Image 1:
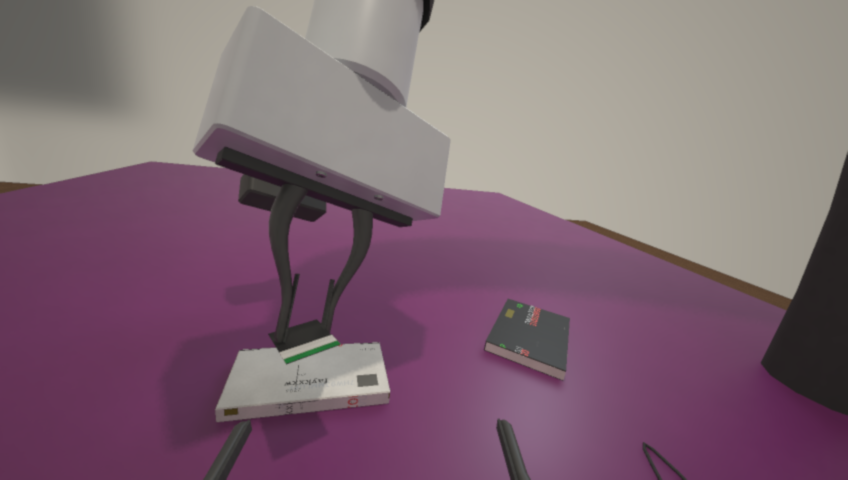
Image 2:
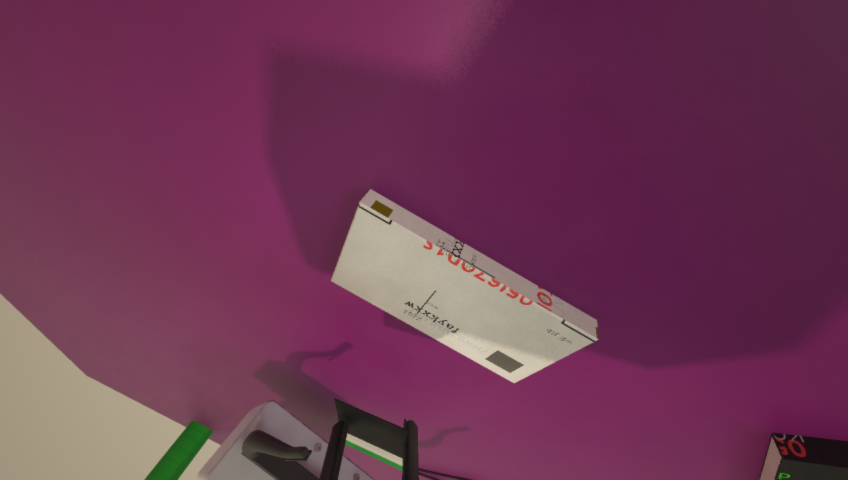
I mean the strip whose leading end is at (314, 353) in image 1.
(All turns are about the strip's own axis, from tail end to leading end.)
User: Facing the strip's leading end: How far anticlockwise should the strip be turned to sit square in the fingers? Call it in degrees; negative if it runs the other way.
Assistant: -22
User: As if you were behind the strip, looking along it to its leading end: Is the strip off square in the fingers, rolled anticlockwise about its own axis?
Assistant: no
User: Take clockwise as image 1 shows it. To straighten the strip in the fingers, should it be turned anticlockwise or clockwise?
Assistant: clockwise
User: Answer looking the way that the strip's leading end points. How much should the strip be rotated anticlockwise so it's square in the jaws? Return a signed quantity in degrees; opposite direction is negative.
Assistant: 22
